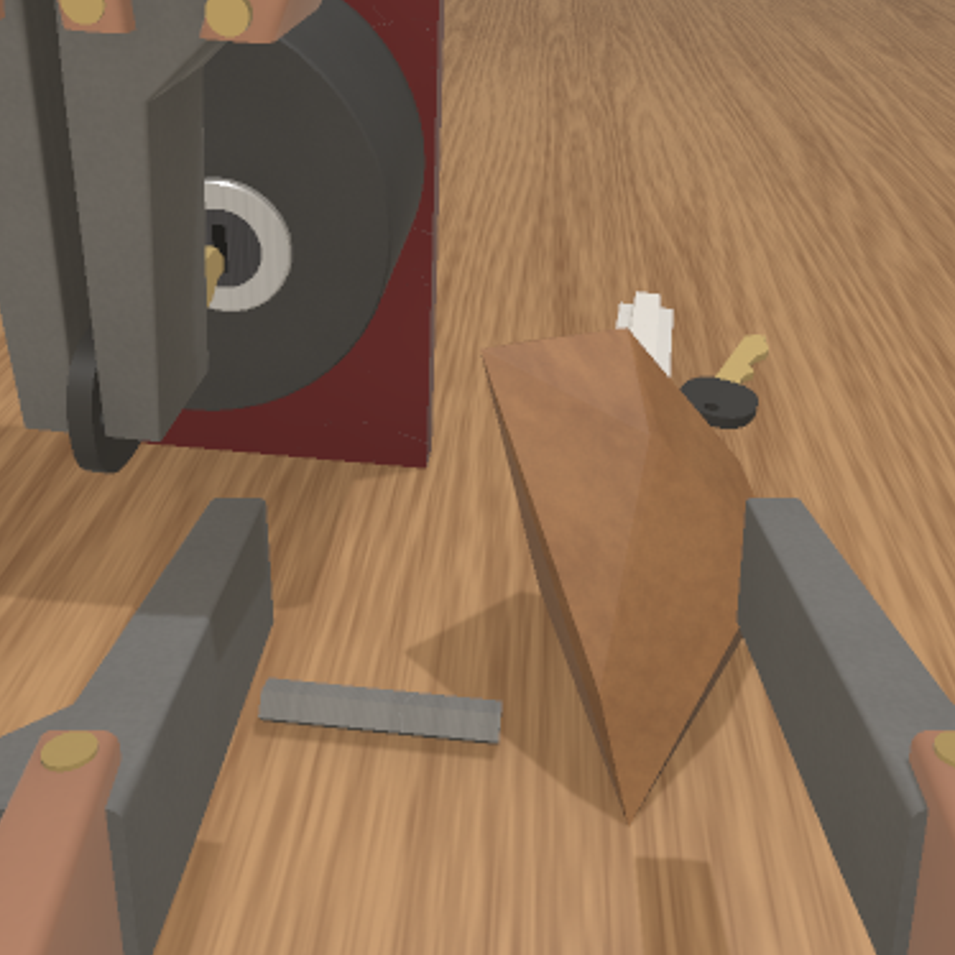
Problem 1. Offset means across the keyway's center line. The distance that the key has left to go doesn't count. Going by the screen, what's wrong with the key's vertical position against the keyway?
It's low
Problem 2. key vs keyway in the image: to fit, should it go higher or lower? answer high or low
high
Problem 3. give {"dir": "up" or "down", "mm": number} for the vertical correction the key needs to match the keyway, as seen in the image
{"dir": "up", "mm": 1.8}
